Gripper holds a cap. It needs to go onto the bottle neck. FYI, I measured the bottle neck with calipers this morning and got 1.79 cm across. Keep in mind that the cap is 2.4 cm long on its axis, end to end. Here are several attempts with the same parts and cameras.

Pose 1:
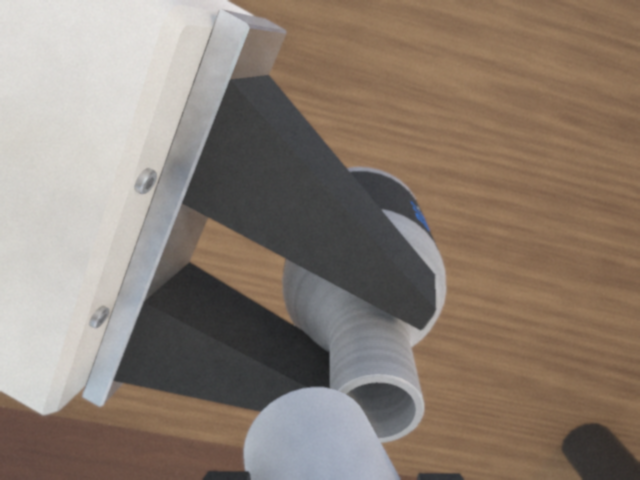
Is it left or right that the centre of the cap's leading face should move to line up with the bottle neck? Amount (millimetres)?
right, 12.9 mm
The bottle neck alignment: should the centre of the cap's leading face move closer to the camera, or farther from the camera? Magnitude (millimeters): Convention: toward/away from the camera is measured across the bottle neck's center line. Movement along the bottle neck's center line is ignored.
closer, 2.3 mm
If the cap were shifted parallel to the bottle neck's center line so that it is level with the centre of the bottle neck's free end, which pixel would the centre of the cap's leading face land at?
[309, 420]

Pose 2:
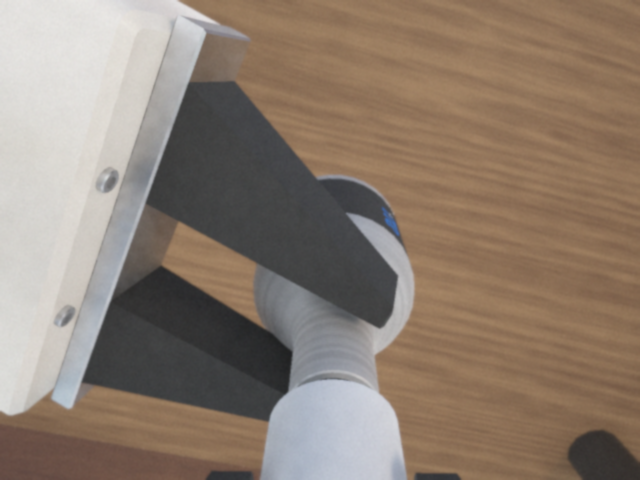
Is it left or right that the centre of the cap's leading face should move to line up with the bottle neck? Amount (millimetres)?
right, 0.1 mm
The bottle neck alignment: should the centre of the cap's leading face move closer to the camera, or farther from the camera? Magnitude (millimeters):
0.0 mm
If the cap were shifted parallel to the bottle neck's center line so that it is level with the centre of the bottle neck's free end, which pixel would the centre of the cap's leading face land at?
[333, 408]

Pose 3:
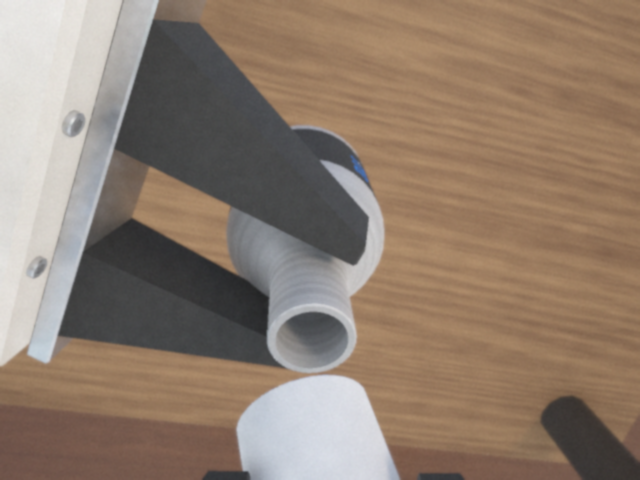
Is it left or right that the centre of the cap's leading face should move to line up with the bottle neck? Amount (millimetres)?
right, 2.3 mm
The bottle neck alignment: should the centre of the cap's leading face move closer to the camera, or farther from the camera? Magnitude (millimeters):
closer, 3.9 mm
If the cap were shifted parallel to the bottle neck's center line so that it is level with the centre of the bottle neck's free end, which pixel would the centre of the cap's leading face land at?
[301, 356]

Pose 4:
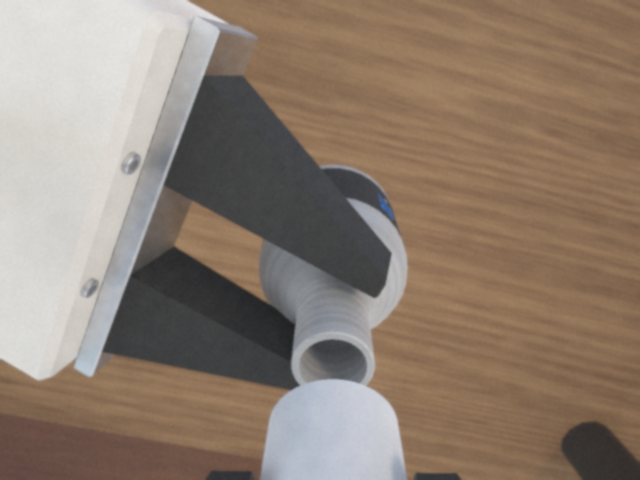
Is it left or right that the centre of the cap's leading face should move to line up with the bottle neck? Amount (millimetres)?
0.0 mm
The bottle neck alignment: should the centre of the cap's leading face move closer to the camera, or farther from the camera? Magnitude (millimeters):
0.0 mm
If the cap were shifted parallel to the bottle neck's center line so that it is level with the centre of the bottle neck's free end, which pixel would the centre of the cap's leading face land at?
[332, 367]
